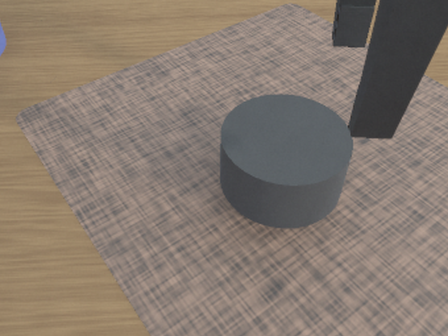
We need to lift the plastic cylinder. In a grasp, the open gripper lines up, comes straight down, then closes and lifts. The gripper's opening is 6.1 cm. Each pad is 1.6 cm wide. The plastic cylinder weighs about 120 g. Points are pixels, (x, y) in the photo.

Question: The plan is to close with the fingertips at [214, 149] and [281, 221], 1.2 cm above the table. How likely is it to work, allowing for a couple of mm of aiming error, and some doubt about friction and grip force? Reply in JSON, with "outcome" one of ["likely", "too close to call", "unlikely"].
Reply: {"outcome": "too close to call"}
